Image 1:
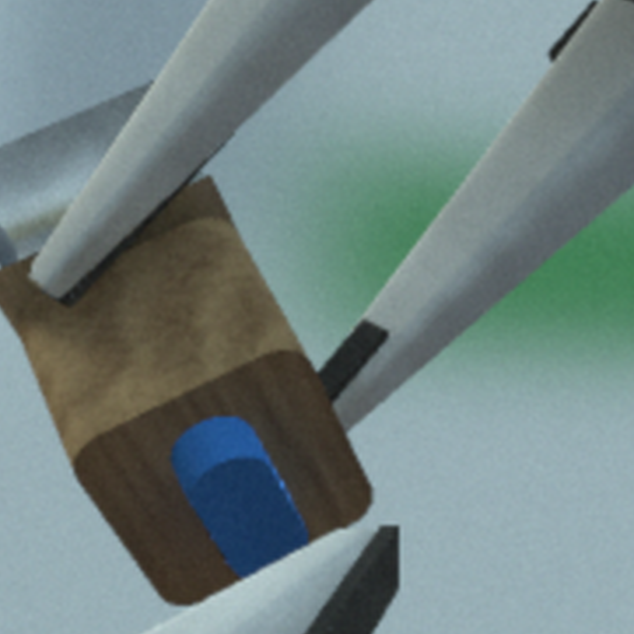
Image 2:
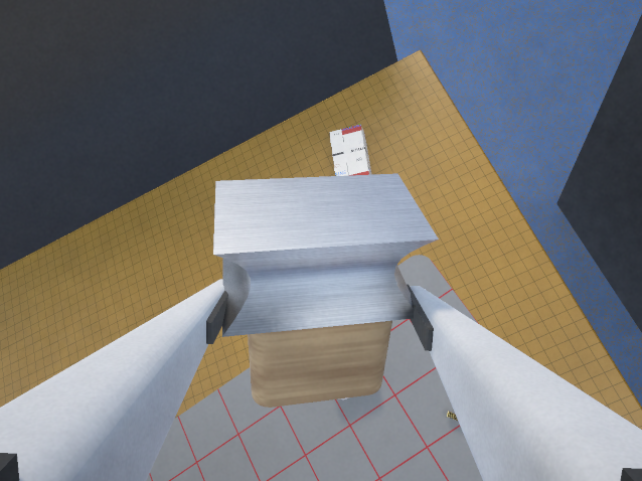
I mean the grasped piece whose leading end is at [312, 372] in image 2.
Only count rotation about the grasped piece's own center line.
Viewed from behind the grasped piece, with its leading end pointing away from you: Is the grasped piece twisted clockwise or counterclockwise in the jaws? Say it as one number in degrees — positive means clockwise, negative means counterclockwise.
-10.2

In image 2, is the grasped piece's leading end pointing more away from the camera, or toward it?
Away

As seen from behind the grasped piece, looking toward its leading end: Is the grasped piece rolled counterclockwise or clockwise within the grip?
Counterclockwise

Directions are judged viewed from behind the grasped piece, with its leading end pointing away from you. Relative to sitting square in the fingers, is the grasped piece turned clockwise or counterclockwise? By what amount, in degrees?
10.2 degrees counterclockwise

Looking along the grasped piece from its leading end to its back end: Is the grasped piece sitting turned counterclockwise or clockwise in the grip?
Clockwise
